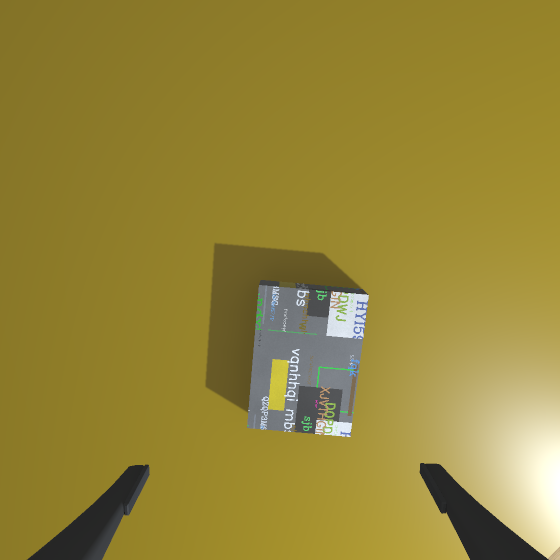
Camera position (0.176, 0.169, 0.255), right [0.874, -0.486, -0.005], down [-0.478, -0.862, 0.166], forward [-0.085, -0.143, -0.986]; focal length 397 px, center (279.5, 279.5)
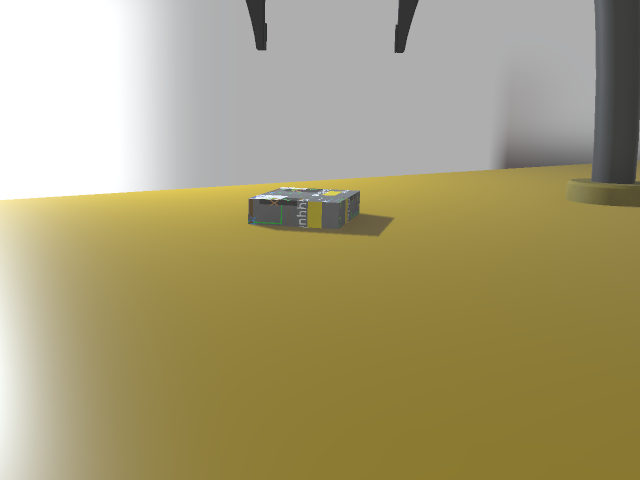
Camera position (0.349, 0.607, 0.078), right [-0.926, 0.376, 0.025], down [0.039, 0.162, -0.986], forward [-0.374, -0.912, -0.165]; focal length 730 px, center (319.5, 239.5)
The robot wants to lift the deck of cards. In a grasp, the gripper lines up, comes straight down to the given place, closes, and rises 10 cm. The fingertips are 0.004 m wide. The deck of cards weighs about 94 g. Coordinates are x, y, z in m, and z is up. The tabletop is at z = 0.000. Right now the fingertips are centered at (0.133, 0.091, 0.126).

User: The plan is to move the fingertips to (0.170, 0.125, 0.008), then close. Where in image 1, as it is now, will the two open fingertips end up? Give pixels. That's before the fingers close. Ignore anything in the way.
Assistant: (231, 280) and (384, 279)

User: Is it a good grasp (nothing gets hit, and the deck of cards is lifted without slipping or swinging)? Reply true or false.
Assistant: false

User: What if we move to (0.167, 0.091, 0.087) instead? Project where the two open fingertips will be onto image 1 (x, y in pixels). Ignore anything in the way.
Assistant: (242, 379) and (456, 378)
